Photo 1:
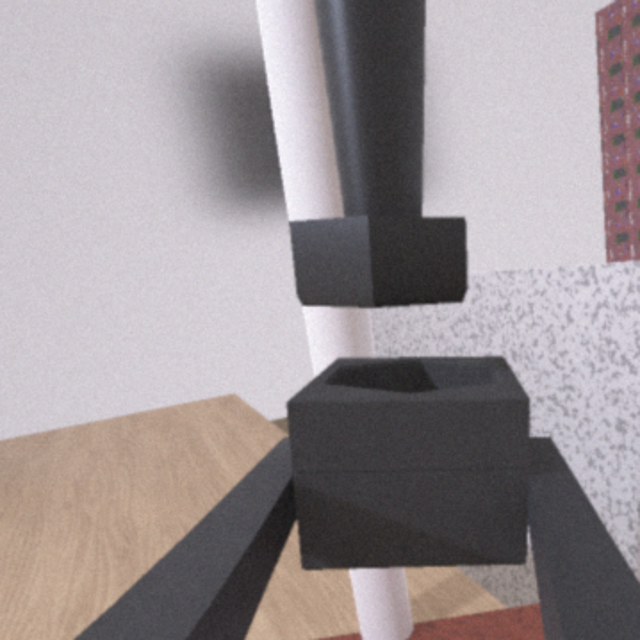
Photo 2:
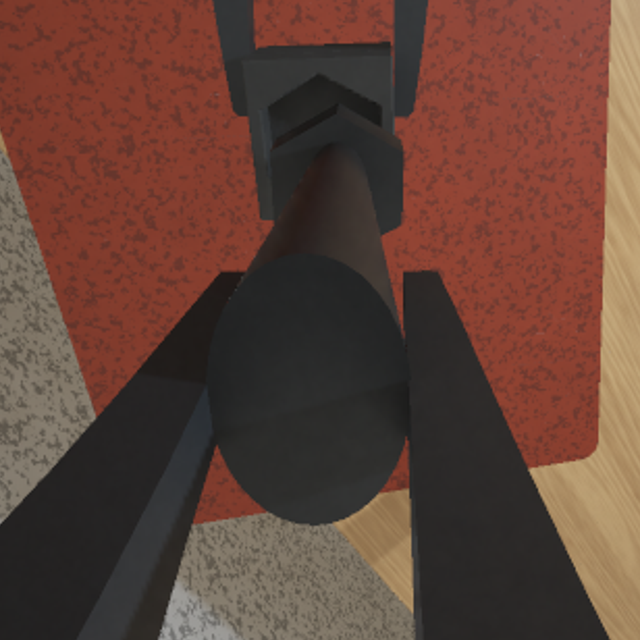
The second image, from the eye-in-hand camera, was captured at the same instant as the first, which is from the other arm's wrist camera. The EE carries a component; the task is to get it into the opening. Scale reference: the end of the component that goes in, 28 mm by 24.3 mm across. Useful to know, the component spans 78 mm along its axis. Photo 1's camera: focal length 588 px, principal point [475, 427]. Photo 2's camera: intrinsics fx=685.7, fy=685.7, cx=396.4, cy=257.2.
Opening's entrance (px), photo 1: [416, 373]

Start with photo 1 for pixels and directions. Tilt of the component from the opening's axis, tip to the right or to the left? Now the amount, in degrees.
Right, 1°
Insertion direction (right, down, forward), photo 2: [-0.02, -0.41, 0.91]

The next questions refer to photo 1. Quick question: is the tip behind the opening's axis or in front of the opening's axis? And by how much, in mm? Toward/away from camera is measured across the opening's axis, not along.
Behind, 3.6 mm

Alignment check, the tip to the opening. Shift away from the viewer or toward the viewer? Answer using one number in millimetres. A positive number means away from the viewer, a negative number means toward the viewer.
-3.6
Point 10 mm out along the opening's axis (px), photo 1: [414, 307]
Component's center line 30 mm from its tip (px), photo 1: [375, 82]

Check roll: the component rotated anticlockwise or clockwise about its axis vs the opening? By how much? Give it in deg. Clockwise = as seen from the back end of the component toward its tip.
Clockwise, 3°
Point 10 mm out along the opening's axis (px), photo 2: [319, 155]
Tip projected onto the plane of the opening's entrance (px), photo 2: [342, 156]
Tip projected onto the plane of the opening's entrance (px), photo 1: [392, 369]
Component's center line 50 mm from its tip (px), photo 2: [326, 277]
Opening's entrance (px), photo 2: [323, 142]
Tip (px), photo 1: [389, 301]
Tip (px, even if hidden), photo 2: [340, 171]

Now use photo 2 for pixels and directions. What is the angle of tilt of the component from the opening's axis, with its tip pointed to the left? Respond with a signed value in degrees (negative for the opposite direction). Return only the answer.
1
